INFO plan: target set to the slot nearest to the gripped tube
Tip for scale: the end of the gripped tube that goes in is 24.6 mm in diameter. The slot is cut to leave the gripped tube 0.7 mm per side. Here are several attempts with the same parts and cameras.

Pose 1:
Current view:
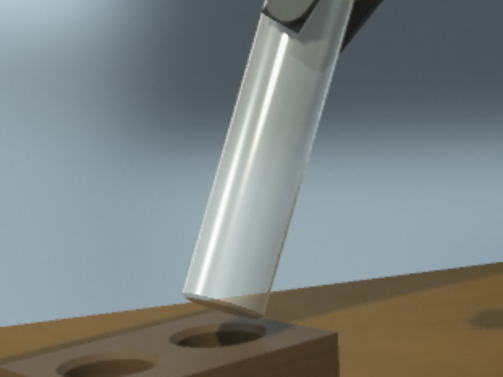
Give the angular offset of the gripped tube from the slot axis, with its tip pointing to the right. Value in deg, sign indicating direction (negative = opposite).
-20.7
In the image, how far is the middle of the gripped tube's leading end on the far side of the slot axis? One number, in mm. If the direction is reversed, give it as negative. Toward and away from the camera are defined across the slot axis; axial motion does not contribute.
-6.0
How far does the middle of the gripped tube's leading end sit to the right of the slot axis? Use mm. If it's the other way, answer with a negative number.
1.7
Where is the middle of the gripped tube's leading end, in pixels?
[221, 308]
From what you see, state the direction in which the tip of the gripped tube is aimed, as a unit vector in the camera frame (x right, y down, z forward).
[-0.27, 0.96, 0.04]

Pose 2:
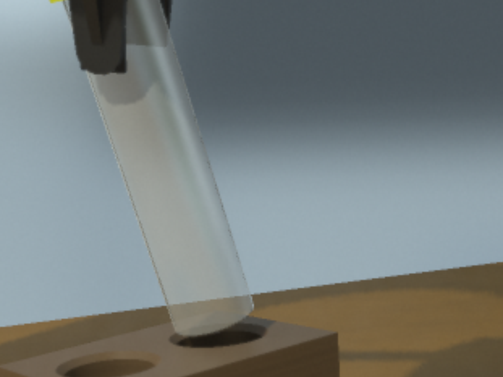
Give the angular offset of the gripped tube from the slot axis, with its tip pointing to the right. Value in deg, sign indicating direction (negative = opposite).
12.5
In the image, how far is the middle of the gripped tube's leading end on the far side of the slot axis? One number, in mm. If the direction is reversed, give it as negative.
0.2
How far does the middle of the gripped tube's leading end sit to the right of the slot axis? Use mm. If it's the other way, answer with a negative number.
-0.6
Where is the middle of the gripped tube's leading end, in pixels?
[215, 320]
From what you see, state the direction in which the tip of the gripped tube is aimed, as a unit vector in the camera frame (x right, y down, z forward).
[0.31, 0.86, 0.41]

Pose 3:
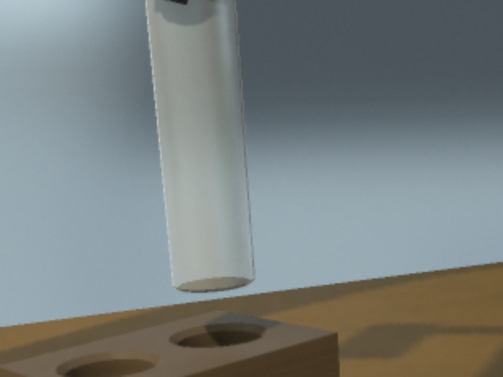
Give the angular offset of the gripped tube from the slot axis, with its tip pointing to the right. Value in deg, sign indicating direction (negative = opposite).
0.0
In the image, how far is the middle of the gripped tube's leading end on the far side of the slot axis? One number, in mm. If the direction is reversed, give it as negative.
0.0
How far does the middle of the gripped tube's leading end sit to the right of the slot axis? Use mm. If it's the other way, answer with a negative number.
0.0
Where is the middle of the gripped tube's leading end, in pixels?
[214, 284]
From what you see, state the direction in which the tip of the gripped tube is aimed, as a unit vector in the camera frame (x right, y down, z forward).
[0.10, 0.94, 0.32]

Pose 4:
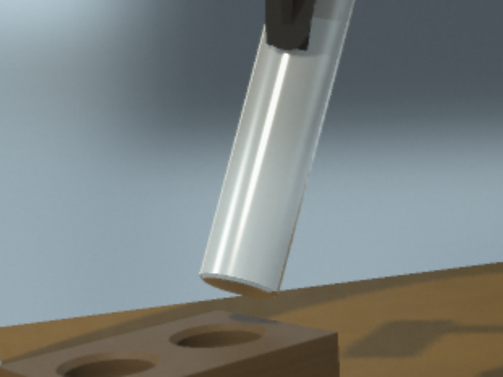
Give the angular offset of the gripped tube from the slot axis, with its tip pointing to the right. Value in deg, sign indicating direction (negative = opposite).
-19.1
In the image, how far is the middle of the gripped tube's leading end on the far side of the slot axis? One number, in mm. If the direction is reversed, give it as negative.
7.1
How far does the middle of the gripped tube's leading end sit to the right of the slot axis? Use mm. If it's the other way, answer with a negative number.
6.9
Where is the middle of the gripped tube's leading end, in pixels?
[237, 288]
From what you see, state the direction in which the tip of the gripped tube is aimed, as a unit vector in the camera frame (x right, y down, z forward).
[-0.25, 0.97, -0.01]
